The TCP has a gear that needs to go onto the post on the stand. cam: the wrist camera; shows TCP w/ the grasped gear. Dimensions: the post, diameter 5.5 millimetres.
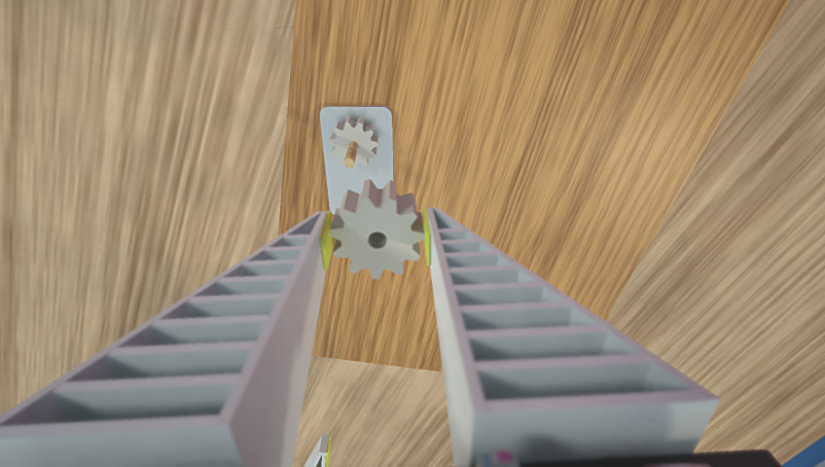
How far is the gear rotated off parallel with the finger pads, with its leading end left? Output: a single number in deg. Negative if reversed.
0
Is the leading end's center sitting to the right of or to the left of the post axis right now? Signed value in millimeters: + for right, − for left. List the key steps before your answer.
Leading end at (378, 218), post at (349, 163)
Gap along the axis ≈ 86.2 mm
Pushed straight on, it lands at (383, 140)
Its miss has a component of 30.2 px right
Scale that way ≈ 1.97 px/mm
Offset = 30.2 / 1.97 = 15.3 mm
=> 15.3
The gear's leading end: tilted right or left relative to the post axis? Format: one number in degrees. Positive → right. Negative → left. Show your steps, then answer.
Leading end at (378, 218)
10 mm back along its center line: (377, 234)
If it were straight, that would be at (378, 234)
The difference has a component of 0.1 px left
At about 3.28 px/mm, that's 0.1 / 3.28 = 0.0 mm
Its rear end leans asin(0.0 / 10) = 0° that way
=> 0
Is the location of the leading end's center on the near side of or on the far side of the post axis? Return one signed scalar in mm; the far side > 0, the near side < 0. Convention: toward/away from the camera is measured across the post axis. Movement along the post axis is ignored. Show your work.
Leading end at (378, 218), post at (349, 163)
Gap along the axis ≈ 86.2 mm
Pushed straight on, it lands at (383, 140)
Its miss has a component of 29.1 px to the near side
Scale that way ≈ 1.87 px/mm
Offset = 29.1 / 1.87 = 15.6 mm
=> -15.6
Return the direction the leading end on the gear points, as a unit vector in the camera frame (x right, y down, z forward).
[-0.04, -0.49, 0.87]
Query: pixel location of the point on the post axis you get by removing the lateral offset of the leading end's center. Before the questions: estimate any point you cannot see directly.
(326, 251)
